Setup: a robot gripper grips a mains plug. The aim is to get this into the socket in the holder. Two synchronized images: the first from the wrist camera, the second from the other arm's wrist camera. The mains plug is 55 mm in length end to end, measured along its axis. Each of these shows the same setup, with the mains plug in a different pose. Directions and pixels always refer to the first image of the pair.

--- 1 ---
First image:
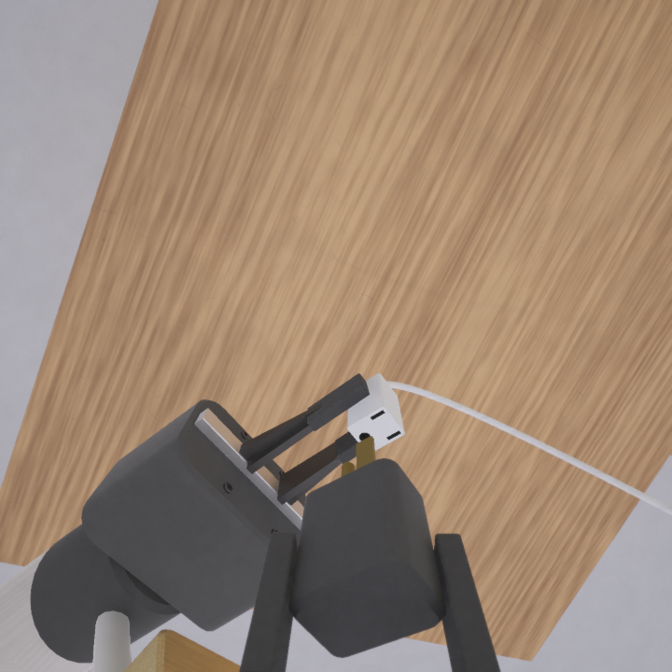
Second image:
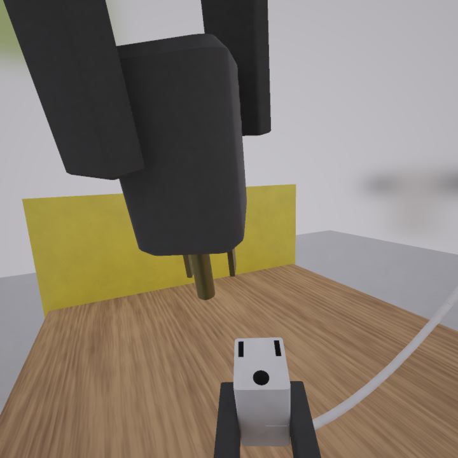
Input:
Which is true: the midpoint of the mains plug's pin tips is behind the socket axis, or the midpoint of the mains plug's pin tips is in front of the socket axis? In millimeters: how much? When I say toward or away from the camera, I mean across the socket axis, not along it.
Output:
in front, 11 mm
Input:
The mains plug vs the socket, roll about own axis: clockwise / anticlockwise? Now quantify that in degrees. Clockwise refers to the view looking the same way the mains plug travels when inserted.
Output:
clockwise, 2°
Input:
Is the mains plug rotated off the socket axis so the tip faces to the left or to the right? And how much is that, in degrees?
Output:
0°
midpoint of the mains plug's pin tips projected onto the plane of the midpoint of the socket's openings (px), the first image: (361, 409)

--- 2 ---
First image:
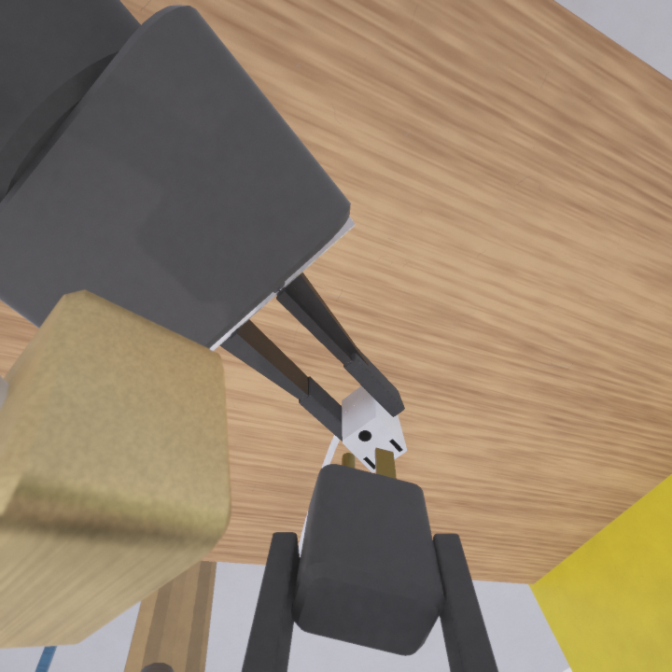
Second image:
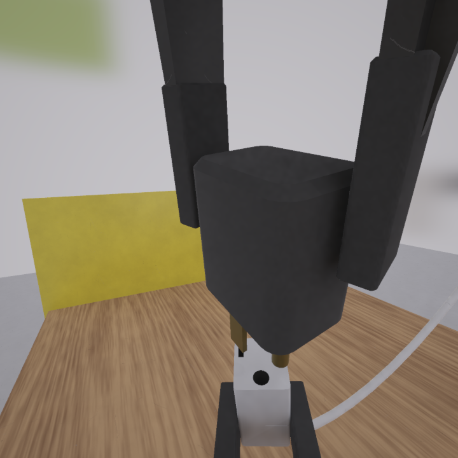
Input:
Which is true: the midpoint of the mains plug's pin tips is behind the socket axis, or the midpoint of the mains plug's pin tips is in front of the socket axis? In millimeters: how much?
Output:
in front, 3 mm
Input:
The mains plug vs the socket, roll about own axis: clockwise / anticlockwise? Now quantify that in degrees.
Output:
anticlockwise, 35°
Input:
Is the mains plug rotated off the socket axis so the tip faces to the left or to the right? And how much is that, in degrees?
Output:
right, 3°
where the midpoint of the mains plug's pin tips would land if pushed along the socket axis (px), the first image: (362, 441)

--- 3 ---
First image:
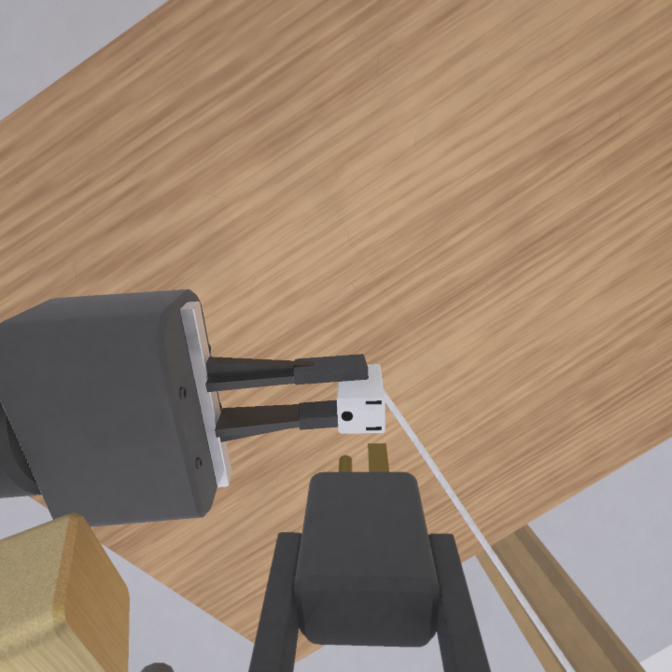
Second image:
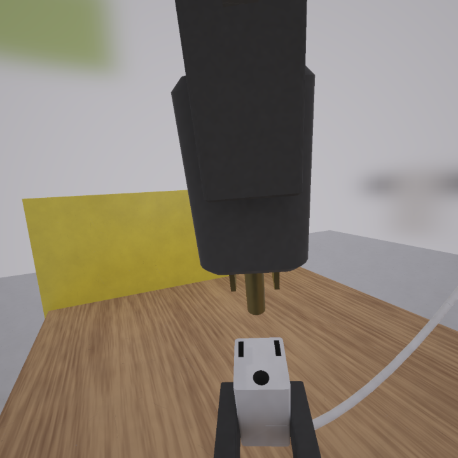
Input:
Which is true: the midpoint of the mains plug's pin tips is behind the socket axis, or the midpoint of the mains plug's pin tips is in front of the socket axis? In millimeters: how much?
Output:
0 mm
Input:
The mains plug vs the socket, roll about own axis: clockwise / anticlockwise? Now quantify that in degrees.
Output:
0°
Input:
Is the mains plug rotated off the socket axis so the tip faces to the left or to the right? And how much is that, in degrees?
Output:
0°
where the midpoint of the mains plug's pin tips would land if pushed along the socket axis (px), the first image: (361, 416)

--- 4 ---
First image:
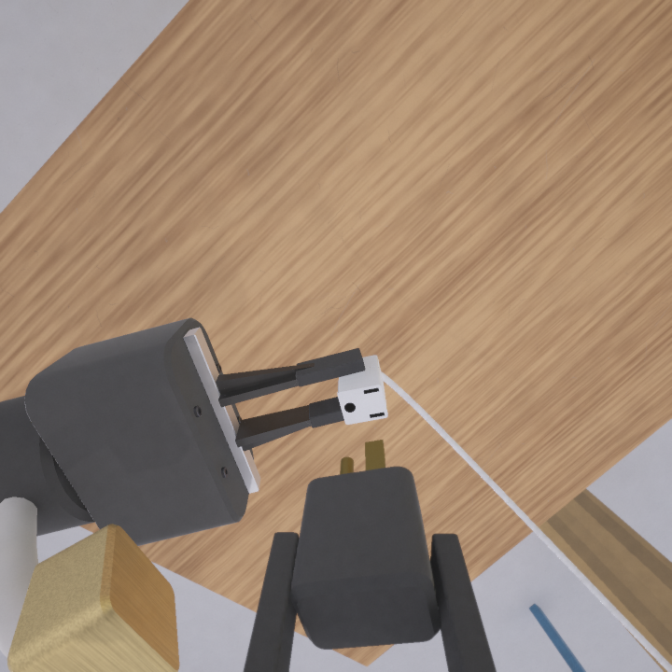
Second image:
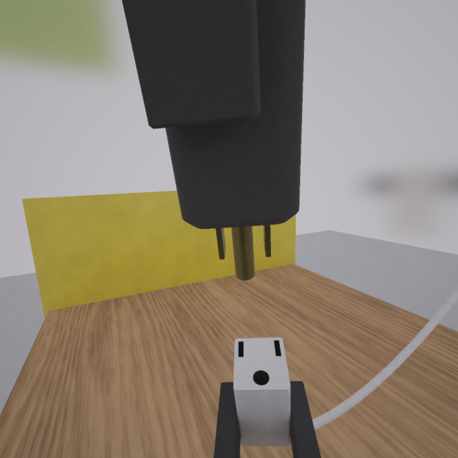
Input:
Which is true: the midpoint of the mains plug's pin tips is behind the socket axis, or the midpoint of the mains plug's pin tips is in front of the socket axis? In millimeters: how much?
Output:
in front, 2 mm
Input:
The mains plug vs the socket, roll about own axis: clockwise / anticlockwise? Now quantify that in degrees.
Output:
0°
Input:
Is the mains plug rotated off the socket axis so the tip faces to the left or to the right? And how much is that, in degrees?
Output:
right, 1°
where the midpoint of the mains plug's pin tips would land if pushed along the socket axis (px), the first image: (361, 401)

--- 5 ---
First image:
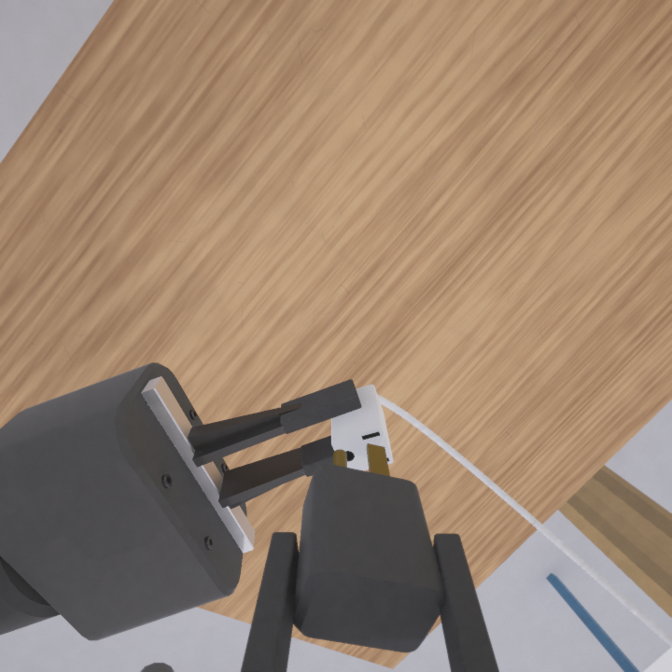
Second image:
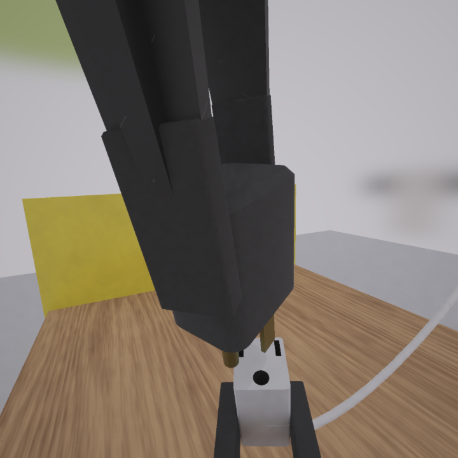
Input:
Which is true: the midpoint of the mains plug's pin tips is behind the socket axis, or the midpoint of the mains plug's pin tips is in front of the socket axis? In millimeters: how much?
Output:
in front, 5 mm
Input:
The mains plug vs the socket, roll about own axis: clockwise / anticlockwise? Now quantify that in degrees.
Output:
clockwise, 34°
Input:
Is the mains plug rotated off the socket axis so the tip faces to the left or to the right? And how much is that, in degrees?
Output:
0°
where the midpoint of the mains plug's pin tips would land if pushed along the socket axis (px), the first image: (354, 442)
